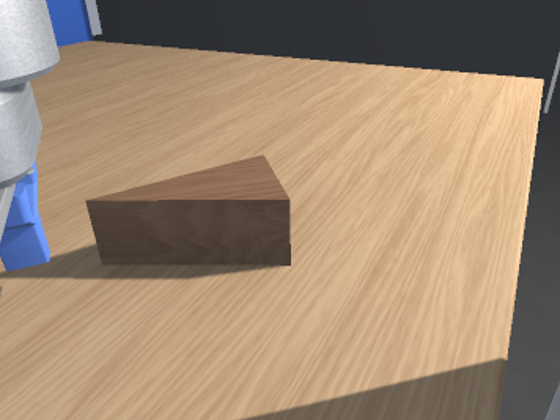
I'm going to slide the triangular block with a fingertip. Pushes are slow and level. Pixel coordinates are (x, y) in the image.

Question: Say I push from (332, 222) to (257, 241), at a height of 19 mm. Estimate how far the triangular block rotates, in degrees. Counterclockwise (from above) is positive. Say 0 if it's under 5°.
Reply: -25
